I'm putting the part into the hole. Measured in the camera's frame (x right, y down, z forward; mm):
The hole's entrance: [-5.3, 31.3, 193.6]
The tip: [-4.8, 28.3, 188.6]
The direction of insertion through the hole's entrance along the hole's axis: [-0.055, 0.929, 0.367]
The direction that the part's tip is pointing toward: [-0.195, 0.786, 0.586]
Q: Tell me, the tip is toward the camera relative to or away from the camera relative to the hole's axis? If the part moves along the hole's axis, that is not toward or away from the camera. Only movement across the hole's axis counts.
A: Toward

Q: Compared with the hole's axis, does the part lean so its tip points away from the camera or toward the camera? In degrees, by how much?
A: Away, 15°

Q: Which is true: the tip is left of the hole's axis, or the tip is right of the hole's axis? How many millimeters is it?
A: Right, 0.3 mm

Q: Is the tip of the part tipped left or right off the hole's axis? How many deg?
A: Left, 8°
